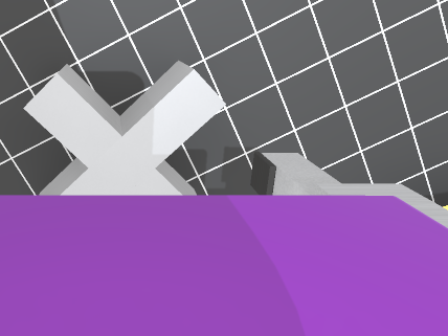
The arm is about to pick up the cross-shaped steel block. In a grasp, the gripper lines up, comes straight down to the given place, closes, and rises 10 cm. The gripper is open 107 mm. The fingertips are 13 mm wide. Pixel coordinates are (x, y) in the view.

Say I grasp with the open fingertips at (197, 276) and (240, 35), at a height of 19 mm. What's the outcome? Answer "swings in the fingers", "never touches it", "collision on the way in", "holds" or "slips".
slips
